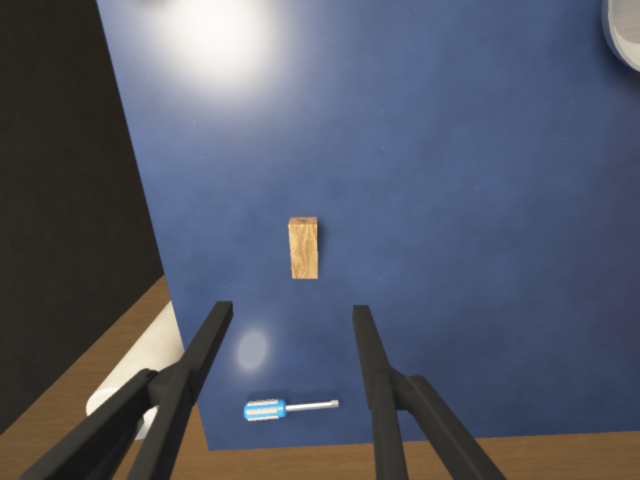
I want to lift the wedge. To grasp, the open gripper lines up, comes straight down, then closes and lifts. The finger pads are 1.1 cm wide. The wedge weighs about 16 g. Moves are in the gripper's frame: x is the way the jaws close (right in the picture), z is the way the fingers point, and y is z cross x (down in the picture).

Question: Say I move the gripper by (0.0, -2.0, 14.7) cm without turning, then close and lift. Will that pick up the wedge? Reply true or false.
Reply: false

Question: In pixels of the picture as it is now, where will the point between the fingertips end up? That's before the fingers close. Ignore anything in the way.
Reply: (303, 212)

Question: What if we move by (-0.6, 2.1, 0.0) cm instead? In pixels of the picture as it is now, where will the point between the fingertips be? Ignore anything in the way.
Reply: (283, 340)

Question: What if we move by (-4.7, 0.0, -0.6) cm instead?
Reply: (210, 314)
